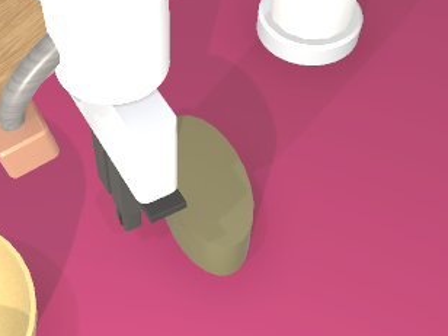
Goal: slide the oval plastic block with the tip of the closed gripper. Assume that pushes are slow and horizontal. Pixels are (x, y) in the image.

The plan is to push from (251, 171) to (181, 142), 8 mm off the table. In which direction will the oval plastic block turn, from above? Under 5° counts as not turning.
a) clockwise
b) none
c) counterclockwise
c
